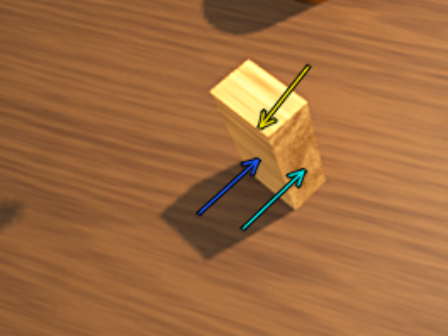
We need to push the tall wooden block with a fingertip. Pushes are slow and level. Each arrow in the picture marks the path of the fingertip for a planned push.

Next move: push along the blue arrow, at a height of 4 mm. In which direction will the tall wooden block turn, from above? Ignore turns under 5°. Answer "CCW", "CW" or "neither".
CW
